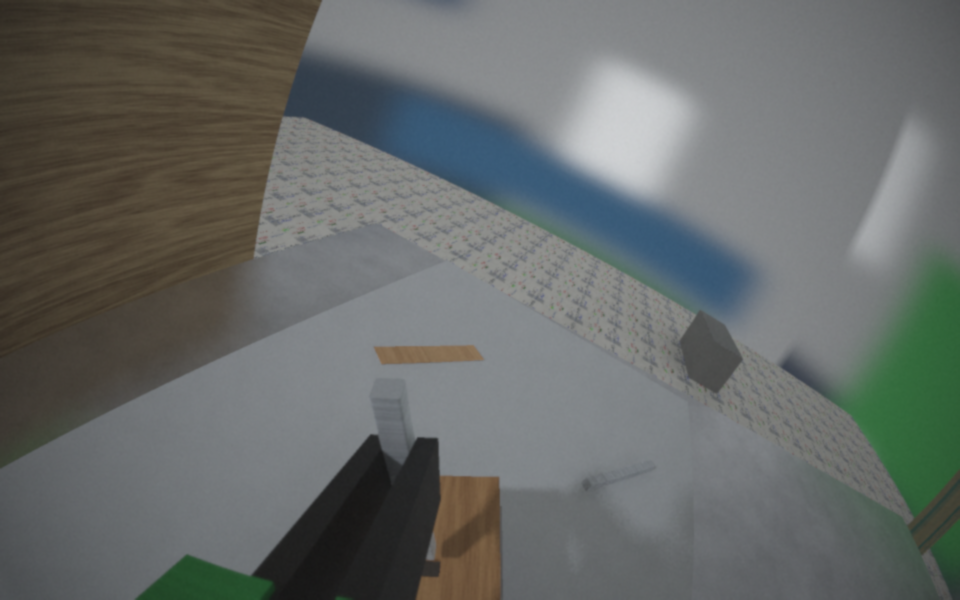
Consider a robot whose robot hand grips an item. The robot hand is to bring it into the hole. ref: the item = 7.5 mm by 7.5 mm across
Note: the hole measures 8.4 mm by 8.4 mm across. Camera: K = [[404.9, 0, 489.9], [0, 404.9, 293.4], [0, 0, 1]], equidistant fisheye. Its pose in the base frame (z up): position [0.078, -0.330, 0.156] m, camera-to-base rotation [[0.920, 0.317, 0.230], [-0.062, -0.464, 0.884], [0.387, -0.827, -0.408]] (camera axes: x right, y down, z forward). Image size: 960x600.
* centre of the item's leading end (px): (425, 550)
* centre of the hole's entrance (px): (429, 567)
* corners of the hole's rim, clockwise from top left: (420, 557), (440, 558), (439, 576), (417, 575)
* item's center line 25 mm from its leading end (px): (415, 515)
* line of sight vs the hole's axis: 26 degrees
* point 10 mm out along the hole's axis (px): (426, 556)
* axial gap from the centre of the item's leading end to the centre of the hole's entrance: 1.41 cm
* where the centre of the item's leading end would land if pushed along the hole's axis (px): (429, 566)
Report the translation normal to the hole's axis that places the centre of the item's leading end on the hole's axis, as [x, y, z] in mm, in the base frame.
[-0.1, -0.2, 0.0]
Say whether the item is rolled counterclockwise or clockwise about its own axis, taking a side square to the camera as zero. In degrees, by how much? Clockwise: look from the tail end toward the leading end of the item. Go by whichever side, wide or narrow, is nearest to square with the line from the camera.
19 degrees clockwise
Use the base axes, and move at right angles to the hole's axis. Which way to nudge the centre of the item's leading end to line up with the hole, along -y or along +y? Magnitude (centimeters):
0.02 cm -y
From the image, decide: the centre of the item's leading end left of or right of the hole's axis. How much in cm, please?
0.01 cm right
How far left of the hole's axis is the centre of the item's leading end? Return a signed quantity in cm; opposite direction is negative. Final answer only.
-0.01
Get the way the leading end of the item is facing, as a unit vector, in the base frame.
[0.39, -0.03, -0.92]
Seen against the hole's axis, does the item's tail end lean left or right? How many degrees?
0 degrees
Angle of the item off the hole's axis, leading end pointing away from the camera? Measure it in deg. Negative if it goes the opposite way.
0
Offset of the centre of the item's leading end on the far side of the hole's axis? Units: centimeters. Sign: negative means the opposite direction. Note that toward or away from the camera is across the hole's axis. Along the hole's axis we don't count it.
0.02
